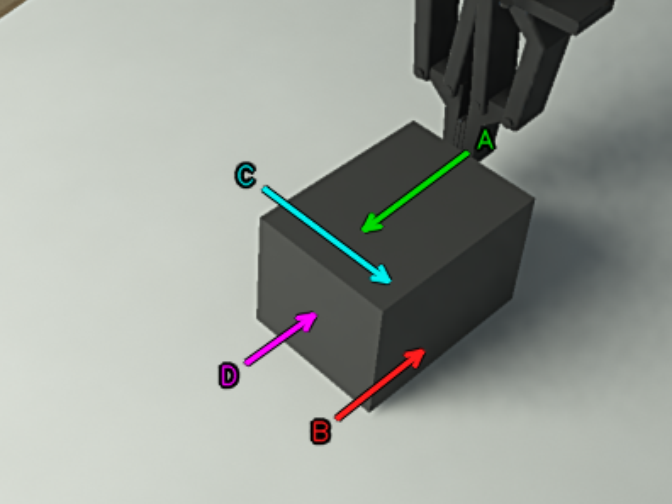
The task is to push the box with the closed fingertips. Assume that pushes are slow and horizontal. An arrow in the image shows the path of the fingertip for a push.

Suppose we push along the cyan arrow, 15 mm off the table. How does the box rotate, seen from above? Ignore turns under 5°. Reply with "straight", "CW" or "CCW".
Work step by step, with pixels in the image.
The push goes from (264, 189) to (387, 280).
In the image, it goes mostly right.
The center of mass is at (392, 260). Projected to the push's height, it's at (389, 281).
The push's line passes through the center of mass.
Pushing right, through the center of mass, slides it with almost no turn.
Answer: straight
